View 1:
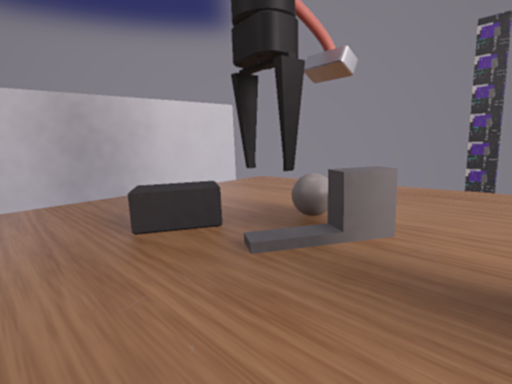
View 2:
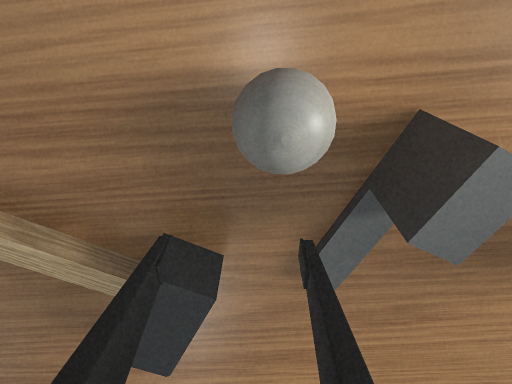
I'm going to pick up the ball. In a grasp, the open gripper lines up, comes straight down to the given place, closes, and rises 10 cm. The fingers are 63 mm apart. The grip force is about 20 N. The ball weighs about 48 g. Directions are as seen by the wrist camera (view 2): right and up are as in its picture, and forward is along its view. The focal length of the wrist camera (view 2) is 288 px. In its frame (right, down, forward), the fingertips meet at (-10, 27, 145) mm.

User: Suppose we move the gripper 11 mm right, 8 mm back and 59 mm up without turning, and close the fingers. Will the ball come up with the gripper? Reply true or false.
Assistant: false
